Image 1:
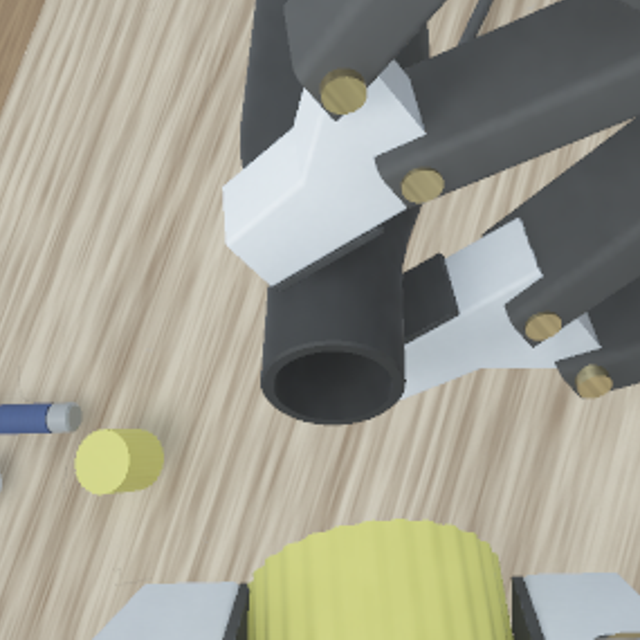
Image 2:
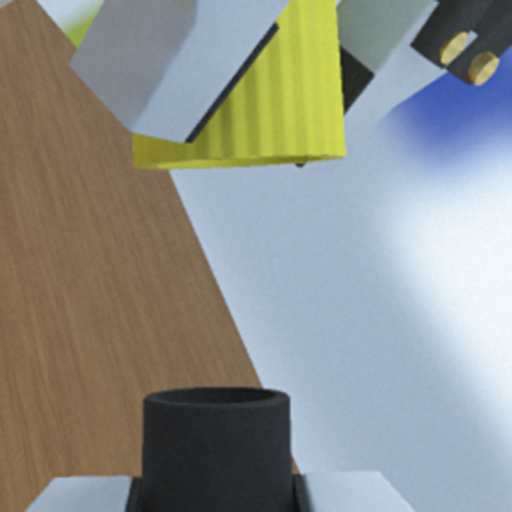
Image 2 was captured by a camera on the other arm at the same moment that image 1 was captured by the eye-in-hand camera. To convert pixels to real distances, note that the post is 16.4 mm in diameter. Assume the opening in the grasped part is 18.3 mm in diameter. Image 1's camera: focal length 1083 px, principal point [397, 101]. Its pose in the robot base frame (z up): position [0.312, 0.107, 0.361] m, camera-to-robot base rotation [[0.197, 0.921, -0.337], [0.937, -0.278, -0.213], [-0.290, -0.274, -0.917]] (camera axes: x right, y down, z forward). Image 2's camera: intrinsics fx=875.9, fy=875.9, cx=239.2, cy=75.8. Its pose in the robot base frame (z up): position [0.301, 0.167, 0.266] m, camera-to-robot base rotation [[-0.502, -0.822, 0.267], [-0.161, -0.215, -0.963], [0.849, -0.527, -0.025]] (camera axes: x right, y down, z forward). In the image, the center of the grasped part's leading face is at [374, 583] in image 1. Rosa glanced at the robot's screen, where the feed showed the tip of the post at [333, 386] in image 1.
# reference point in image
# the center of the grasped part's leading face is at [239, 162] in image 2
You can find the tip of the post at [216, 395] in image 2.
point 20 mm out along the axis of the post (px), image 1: [329, 560]
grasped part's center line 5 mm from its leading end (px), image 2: [237, 117]
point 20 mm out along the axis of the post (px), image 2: [215, 213]
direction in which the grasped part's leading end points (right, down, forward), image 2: [0.05, 0.99, -0.15]
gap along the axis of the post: 25.0 mm
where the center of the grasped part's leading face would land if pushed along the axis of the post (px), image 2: [242, 403]
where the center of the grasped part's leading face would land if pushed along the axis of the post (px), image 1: [372, 354]
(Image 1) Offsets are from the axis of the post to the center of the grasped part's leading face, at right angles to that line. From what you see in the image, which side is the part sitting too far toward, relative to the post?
The right
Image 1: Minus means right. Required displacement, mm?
4.3 mm
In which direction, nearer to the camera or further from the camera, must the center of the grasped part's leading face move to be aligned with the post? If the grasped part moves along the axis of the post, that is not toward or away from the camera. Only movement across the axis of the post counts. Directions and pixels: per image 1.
further
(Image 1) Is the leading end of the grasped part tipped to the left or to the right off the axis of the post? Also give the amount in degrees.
left, 5°
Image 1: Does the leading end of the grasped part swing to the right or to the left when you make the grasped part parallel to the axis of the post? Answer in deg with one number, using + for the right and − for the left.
5
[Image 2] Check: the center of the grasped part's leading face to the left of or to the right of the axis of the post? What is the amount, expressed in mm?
right, 2.8 mm
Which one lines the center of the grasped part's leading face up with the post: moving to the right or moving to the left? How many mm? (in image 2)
left, 2.8 mm
